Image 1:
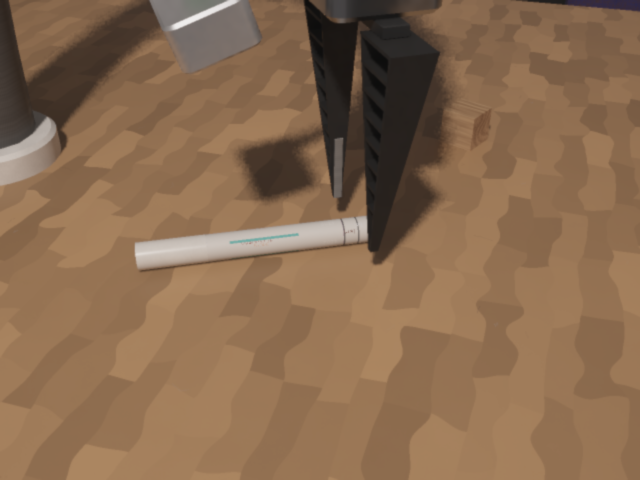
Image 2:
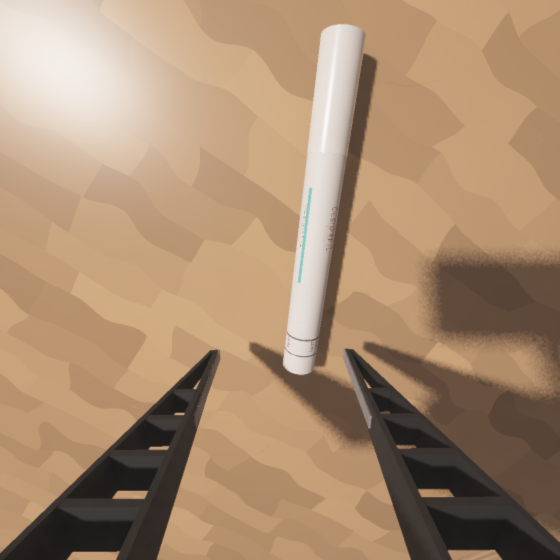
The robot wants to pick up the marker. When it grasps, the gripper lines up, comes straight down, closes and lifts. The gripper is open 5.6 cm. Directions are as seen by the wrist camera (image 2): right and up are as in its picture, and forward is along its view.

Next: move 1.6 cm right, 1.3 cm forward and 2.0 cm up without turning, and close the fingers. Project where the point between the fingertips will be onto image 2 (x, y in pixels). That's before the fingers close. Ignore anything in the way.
(312, 307)

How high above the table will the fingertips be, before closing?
0.3 cm

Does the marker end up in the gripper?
Yes.

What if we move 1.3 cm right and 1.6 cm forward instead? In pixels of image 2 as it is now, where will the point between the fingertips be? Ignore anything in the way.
(306, 345)

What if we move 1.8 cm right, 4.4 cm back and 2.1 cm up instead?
(343, 323)

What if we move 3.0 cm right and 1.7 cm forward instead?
(339, 345)
